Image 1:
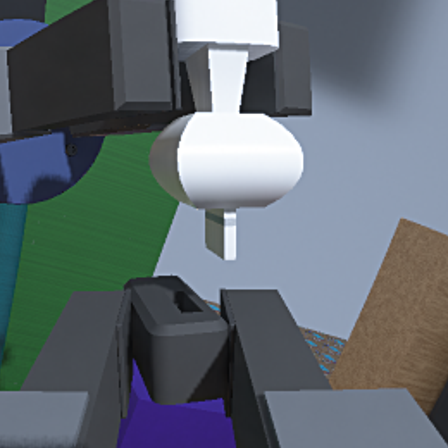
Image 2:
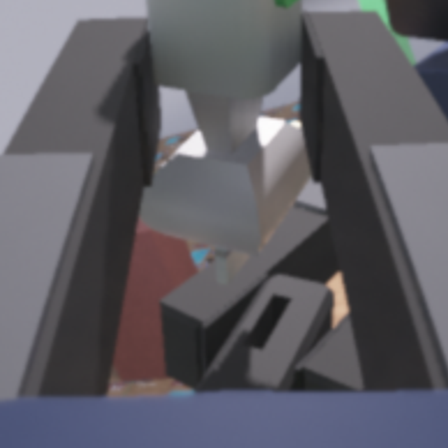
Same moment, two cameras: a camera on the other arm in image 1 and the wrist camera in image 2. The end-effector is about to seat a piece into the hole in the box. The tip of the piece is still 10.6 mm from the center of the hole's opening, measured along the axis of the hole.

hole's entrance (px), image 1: [182, 301]
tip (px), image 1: [219, 253]
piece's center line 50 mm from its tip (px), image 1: [212, 14]
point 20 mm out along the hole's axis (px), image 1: [180, 208]
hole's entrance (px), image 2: [268, 320]
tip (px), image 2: [238, 263]
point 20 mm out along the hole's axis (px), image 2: [267, 241]
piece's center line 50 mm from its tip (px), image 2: [227, 23]
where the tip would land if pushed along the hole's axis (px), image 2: [239, 303]
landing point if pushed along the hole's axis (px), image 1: [219, 302]
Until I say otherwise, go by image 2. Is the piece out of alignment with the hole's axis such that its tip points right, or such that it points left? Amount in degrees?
0.0 degrees
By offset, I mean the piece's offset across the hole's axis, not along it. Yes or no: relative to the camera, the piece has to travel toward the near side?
Yes
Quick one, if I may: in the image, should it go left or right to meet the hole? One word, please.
right
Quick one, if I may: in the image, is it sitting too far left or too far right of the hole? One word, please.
left
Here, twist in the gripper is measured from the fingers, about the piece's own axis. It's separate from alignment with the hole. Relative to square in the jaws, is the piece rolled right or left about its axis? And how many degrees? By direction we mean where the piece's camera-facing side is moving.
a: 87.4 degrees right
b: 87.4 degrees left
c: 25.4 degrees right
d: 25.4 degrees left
d
